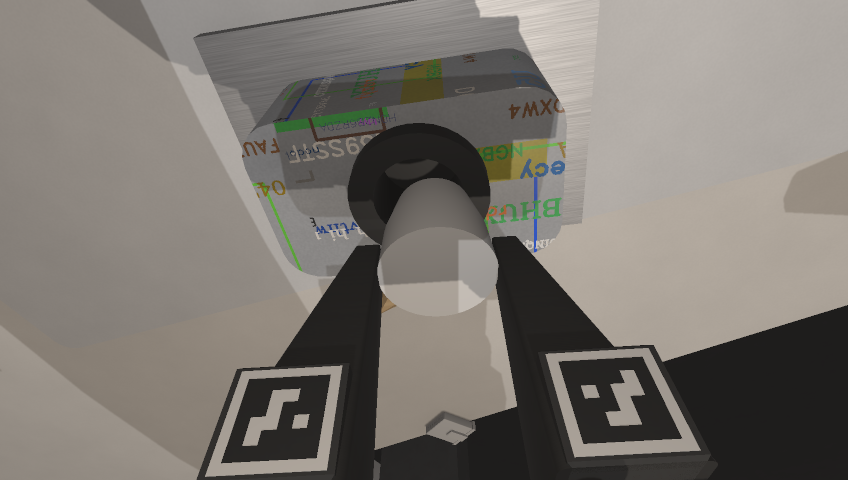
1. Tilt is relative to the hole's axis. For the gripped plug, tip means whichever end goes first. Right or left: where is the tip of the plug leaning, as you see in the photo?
left
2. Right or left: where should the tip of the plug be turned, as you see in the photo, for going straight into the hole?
right
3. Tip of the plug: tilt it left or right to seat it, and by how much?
Right by 2°
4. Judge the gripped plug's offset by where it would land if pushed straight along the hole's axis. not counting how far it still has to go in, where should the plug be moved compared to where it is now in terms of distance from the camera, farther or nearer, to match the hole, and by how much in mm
farther, 1.5 mm
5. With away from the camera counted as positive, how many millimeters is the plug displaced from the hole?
-1.5 mm
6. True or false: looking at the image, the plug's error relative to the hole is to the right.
True
